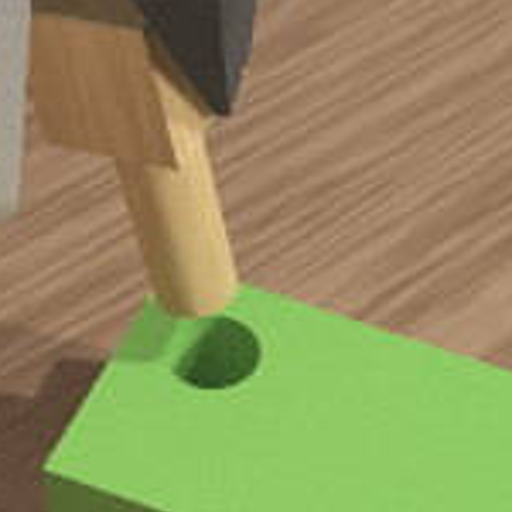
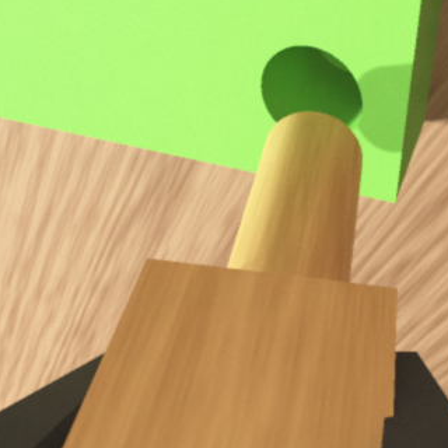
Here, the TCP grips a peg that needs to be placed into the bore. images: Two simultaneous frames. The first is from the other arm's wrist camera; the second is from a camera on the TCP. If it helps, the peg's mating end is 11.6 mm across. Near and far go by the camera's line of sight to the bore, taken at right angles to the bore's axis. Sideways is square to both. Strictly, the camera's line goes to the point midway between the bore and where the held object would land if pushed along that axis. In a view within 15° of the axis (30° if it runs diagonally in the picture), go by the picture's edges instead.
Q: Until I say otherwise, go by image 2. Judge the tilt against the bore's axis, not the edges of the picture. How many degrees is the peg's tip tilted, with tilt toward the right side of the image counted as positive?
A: -9°
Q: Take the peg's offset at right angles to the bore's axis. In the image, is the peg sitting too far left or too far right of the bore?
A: Right
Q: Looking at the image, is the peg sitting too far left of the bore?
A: No
